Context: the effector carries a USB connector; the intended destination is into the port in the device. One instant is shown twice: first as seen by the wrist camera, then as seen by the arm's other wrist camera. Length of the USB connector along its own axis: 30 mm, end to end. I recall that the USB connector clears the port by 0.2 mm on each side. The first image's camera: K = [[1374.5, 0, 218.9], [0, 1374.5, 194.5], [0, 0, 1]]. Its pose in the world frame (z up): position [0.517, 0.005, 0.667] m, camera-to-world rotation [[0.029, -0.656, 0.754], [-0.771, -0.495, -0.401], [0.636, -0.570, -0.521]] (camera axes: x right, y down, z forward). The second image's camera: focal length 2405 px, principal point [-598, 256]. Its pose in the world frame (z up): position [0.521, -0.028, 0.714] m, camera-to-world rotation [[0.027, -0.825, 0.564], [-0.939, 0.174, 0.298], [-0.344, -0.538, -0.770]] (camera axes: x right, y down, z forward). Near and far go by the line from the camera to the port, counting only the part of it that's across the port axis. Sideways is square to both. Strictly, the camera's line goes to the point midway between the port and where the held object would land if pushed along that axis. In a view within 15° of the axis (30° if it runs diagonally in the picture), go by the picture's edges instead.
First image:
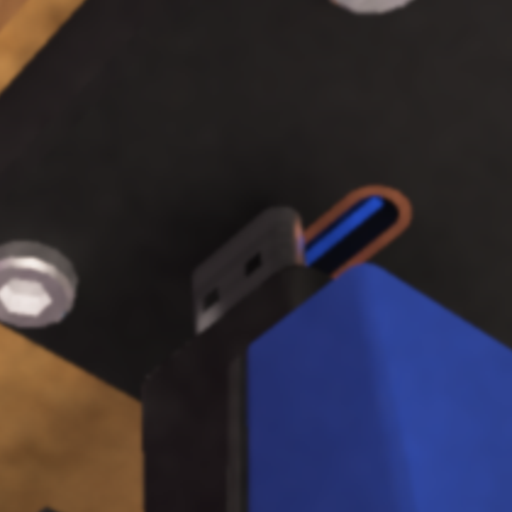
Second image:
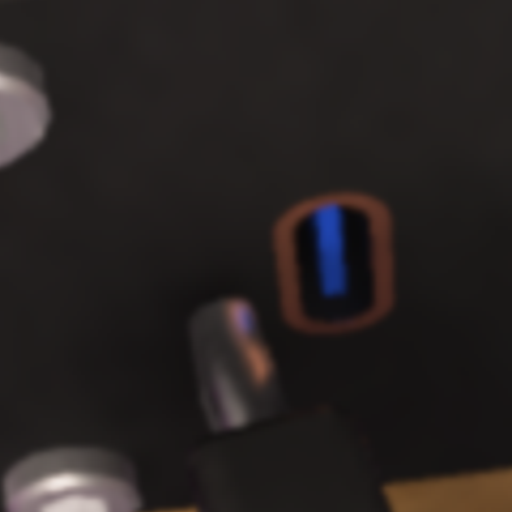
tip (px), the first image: [244, 246]
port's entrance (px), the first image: [339, 241]
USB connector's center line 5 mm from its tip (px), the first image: [251, 314]
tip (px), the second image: [224, 349]
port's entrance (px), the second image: [334, 265]
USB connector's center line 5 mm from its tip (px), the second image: [261, 453]
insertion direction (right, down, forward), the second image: [0.04, -0.83, 0.56]
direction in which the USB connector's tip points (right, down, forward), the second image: [-0.09, -0.80, 0.59]
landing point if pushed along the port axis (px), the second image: [219, 324]
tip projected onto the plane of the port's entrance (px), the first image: [245, 232]
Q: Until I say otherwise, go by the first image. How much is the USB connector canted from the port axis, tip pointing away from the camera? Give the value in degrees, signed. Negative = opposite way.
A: -5.6
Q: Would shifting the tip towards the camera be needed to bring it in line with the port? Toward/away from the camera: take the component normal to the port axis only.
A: no
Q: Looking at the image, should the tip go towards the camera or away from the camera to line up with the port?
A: away
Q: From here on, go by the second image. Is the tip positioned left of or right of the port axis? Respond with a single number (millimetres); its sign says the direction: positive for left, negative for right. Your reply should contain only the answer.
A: 4.7
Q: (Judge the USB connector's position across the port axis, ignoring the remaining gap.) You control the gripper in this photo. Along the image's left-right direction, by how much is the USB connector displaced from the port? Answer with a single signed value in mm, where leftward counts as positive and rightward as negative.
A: +4.7 mm
